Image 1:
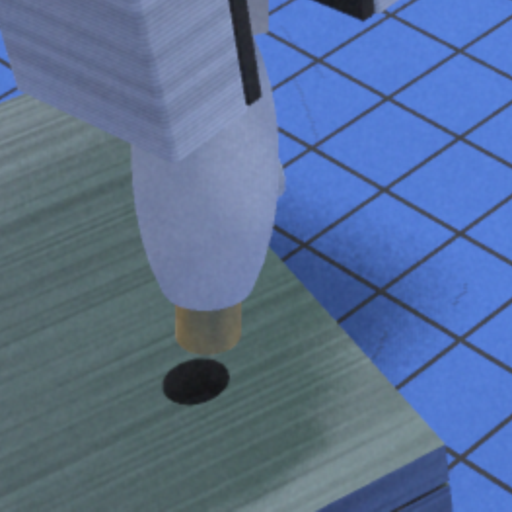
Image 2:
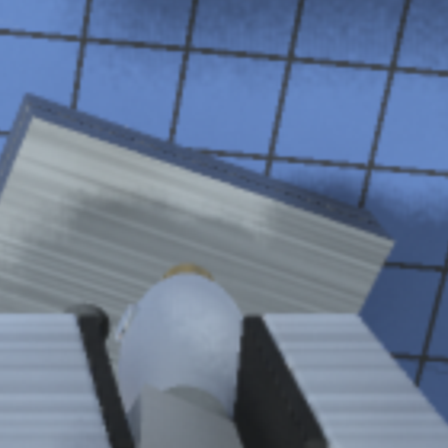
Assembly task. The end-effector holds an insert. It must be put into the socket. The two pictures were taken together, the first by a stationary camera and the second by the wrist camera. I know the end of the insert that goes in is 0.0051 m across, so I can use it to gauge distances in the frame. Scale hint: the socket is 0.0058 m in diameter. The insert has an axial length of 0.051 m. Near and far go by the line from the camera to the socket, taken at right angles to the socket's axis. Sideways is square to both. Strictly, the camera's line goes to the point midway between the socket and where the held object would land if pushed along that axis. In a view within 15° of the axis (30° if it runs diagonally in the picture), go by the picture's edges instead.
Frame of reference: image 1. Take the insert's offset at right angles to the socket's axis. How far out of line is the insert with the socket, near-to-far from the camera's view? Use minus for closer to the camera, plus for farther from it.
-13.6 mm

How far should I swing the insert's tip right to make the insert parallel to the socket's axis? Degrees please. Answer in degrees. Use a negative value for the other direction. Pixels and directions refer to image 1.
8

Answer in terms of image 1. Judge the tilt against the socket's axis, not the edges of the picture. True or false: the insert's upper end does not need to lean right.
true

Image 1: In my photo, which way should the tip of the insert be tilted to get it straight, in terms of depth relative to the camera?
Away from the camera
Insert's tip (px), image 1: (208, 337)
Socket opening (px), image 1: (195, 381)
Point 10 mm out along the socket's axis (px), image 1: (179, 295)
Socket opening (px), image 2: (82, 328)
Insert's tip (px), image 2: (187, 288)
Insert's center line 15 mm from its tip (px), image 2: (185, 358)
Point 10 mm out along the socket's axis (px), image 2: (94, 369)
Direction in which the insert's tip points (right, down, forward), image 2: [0.18, -0.40, 0.90]
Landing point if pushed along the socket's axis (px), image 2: (158, 224)
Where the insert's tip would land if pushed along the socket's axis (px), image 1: (236, 487)

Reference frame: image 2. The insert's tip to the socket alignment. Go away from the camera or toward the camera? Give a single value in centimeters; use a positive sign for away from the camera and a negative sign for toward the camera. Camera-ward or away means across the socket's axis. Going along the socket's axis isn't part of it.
0.83

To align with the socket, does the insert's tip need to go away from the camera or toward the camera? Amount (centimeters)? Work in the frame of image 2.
0.83 cm away
